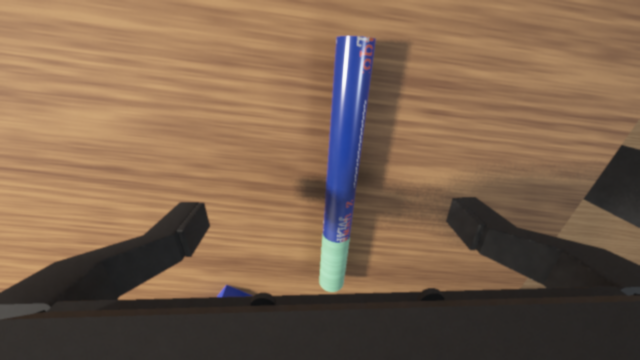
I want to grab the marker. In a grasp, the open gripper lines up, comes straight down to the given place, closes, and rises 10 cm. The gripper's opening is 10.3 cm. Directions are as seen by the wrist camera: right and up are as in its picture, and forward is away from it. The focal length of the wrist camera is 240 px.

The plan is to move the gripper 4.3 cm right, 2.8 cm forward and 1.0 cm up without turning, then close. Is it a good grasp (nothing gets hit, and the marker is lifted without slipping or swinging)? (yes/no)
yes
